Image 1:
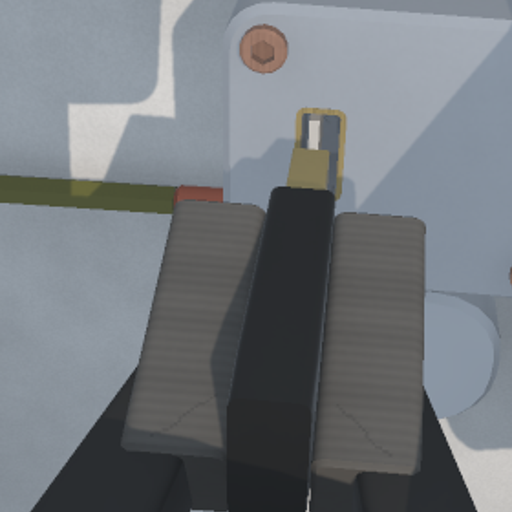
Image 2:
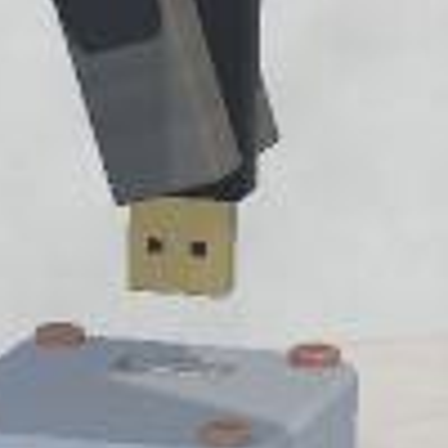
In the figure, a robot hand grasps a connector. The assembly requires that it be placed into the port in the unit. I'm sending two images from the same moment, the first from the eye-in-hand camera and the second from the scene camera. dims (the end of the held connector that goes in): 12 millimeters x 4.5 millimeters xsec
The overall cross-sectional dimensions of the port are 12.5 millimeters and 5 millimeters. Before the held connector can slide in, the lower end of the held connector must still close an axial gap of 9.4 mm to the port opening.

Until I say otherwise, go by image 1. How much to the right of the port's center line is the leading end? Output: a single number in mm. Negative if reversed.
-0.6

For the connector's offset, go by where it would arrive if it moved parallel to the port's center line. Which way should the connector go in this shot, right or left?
It should go right.

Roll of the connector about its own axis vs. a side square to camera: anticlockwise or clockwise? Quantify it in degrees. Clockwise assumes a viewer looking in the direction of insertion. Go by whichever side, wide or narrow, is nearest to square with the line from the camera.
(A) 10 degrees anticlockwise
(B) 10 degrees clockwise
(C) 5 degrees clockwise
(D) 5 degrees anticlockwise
D
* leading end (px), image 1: (309, 189)
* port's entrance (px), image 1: (319, 155)
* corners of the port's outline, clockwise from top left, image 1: (302, 112), (340, 115), (335, 196), (298, 194)
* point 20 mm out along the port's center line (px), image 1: (307, 242)
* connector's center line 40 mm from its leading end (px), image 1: (273, 427)
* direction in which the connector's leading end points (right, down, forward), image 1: [0.06, -0.54, 0.84]
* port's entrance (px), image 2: (174, 367)
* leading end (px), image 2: (181, 290)
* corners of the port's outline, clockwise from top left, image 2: (117, 368), (129, 358), (231, 366), (220, 376)
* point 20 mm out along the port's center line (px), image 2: (178, 204)
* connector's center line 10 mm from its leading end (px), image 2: (183, 208)
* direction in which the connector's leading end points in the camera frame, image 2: [-0.06, 0.98, 0.19]
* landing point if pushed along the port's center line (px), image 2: (179, 366)
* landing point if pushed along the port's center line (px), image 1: (314, 152)
